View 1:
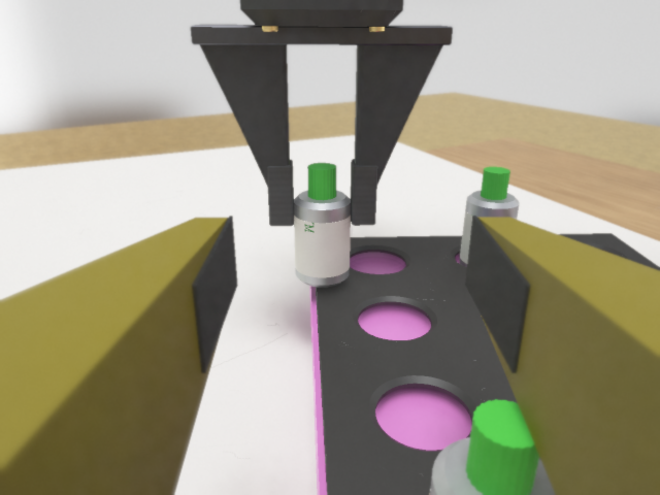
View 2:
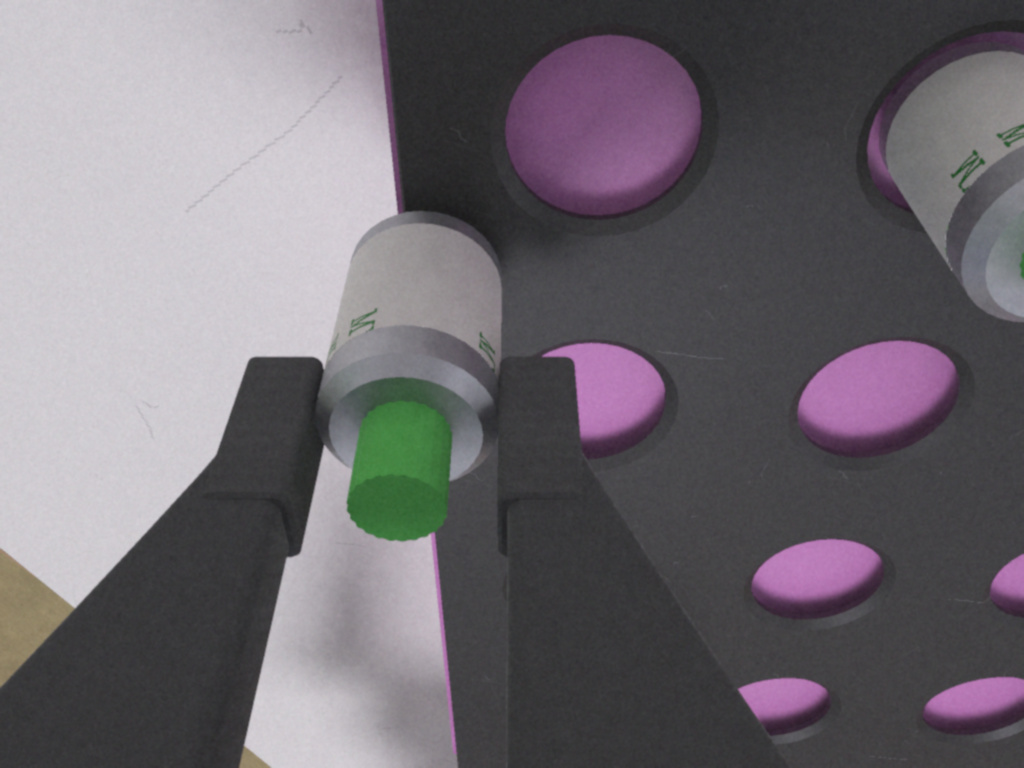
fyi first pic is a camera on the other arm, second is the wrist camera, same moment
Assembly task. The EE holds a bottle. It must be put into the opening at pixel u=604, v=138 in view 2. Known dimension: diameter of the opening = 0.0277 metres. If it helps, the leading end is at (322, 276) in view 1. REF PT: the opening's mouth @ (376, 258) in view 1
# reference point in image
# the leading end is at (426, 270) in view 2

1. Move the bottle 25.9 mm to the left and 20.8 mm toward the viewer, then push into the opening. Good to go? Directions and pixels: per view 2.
Not yet. That move goes the wrong way. Shift the bottle 25.9 mm to the right and 20.8 mm toward the viewer. Then slide it straight in.
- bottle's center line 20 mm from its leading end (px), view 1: (322, 233)
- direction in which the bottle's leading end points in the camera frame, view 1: [0.00, 0.91, 0.41]
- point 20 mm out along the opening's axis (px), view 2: (616, 212)
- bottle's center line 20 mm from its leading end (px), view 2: (416, 352)
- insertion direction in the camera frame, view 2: [0.00, -0.65, 0.76]
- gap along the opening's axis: 1.7 mm
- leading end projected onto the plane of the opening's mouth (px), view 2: (427, 264)
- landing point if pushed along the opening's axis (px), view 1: (322, 280)
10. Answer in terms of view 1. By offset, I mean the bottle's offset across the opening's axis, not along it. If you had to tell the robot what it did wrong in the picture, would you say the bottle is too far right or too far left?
I'd say it's too far left.
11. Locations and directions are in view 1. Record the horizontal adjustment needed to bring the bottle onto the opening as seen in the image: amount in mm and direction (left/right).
23.9 mm right
